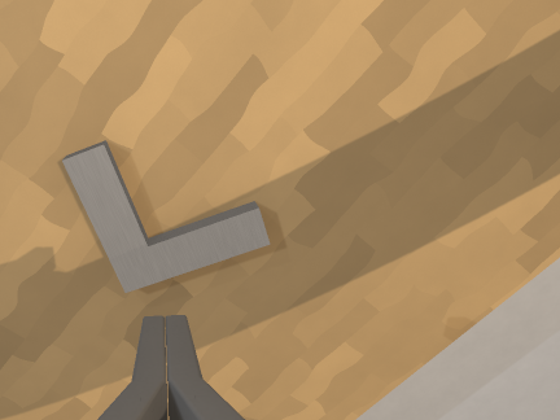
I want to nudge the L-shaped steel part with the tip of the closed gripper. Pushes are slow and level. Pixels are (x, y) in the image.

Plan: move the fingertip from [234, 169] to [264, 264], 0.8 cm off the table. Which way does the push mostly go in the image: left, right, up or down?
down

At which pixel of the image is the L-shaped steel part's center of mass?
[156, 229]

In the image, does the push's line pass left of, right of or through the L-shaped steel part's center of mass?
Right of it

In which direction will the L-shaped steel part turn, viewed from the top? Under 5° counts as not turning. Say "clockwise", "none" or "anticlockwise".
clockwise
